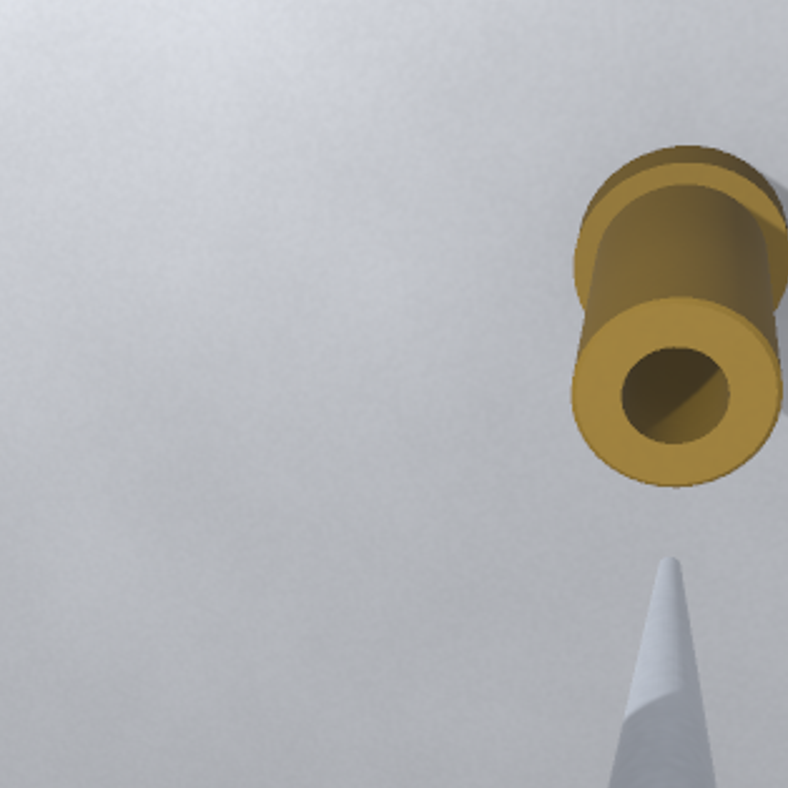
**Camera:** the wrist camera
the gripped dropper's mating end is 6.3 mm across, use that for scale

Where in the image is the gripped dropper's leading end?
(669, 566)
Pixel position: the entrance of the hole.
(675, 396)
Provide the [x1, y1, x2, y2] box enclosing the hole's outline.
[621, 347, 729, 444]
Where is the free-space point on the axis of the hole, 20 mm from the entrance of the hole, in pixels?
(671, 492)
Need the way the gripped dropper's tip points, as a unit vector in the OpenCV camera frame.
[0.32, -0.39, 0.86]
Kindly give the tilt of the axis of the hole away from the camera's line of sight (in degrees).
19
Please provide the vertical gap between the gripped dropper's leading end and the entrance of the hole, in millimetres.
32.1
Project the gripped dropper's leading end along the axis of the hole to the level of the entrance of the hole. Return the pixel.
(676, 397)
